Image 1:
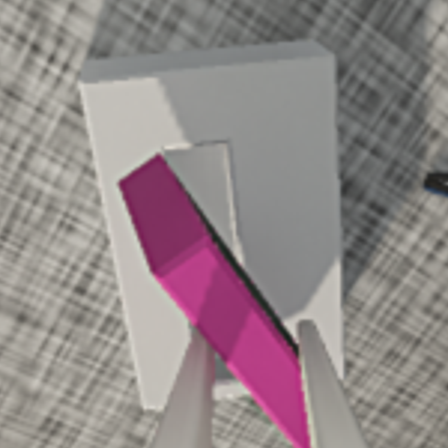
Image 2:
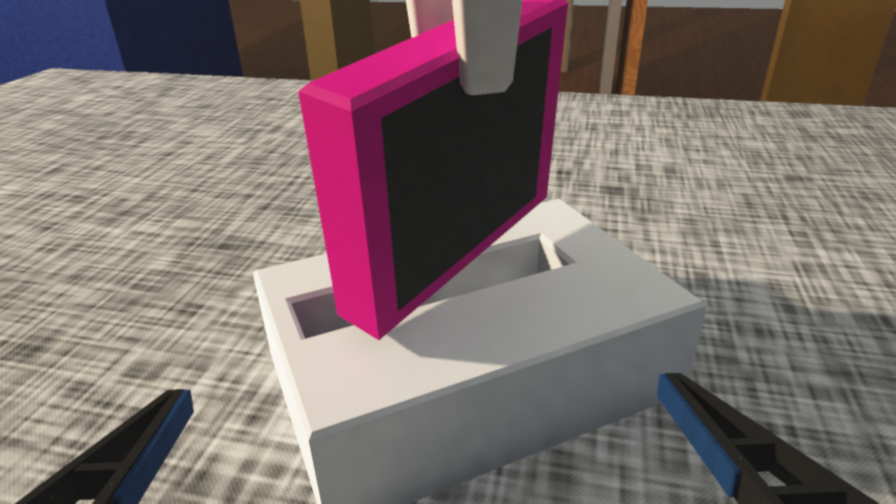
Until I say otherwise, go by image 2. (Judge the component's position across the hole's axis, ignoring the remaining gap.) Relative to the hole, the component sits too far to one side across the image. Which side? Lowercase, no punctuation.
right
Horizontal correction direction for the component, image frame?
left
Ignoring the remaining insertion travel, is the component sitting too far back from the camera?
Yes.
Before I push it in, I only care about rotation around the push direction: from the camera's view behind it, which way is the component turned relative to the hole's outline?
Counterclockwise
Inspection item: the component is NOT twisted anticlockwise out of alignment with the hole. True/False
False
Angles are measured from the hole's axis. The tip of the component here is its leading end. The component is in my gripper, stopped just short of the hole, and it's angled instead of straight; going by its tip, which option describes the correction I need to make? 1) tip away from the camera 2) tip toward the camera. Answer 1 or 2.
2
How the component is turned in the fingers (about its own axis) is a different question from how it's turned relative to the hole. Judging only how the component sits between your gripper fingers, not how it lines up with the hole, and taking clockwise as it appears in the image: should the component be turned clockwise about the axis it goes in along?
Yes
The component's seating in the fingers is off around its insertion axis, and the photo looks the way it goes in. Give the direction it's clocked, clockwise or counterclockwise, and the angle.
counterclockwise, 27°
